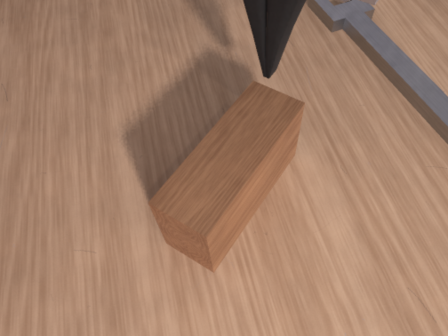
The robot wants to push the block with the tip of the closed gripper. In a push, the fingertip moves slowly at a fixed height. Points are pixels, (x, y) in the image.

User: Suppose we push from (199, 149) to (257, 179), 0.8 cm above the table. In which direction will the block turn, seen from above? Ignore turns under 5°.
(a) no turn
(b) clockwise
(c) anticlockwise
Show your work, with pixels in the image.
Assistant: In the image, it goes mostly right.
The center of mass is at (233, 174). Projected to the push's height, it's at (234, 191).
The push's line passes above the center of mass.
Pushing right, above the center of mass, turns it clockwise.
Answer: b
